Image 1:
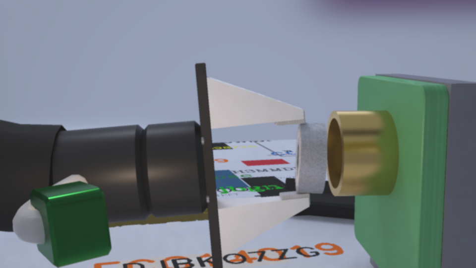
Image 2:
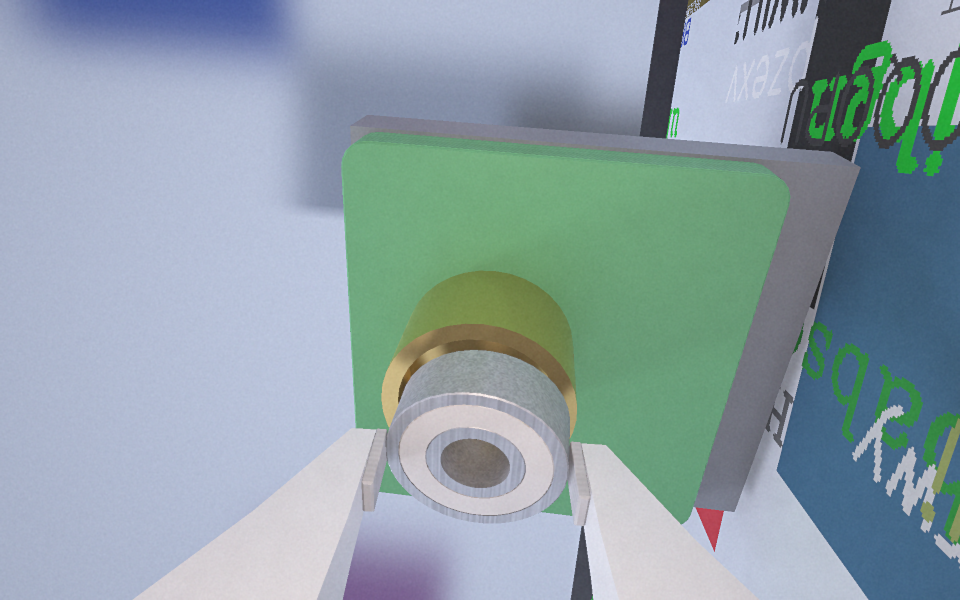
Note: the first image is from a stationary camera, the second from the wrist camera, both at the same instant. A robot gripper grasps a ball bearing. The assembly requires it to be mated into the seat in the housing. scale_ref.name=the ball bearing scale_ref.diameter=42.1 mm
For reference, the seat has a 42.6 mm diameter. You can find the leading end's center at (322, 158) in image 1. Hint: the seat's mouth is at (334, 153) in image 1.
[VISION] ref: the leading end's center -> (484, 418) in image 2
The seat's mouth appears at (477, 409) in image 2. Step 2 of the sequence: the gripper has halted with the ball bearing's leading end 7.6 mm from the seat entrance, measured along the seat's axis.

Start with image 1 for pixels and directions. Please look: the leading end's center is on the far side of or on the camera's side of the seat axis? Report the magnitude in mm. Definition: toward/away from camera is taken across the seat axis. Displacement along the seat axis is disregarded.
3.0 mm to the camera's side

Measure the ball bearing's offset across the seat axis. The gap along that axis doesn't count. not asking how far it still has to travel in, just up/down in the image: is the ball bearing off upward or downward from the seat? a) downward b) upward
a

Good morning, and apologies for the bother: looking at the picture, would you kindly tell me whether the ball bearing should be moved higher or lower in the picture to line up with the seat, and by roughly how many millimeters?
Higher, by 2.9 mm

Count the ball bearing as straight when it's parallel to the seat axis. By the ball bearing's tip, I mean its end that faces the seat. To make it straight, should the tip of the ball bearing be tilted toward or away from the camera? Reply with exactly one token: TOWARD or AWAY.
AWAY

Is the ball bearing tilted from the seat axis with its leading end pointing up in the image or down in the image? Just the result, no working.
Down

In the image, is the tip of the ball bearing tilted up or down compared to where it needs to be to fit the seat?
down
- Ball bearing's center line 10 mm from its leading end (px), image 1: (306, 157)
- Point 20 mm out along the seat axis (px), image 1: (301, 153)
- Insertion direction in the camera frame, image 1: [1.00, -0.01, 0.05]
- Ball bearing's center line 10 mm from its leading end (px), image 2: (478, 448)
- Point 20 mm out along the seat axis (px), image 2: (468, 462)
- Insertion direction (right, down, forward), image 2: [0.11, -0.46, 0.88]
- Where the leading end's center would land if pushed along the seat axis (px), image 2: (487, 399)
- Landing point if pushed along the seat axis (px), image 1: (335, 158)

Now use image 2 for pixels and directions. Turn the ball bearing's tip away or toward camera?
away
